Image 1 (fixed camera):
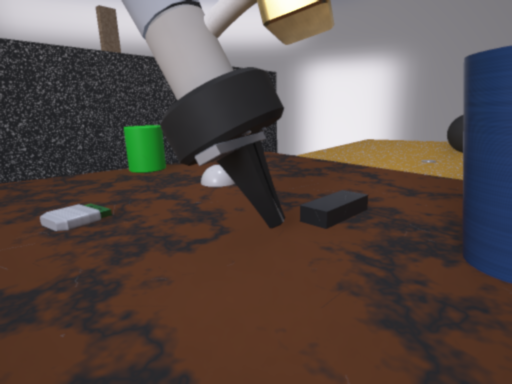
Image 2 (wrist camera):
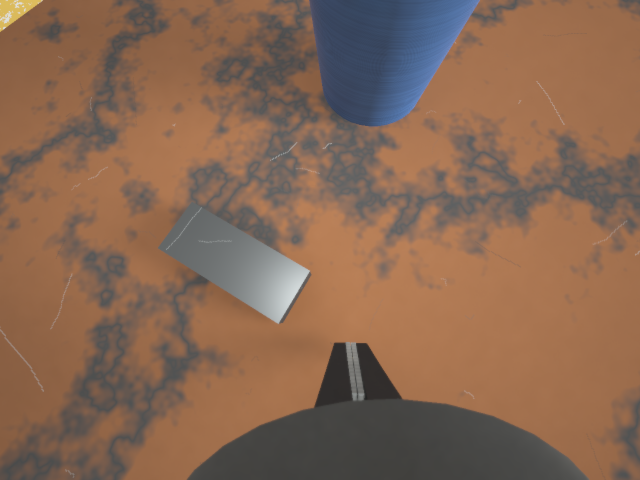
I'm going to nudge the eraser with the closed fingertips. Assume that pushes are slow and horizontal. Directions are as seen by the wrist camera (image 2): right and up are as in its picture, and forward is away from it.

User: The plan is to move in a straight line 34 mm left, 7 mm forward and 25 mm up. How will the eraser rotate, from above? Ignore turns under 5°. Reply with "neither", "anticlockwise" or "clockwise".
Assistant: neither
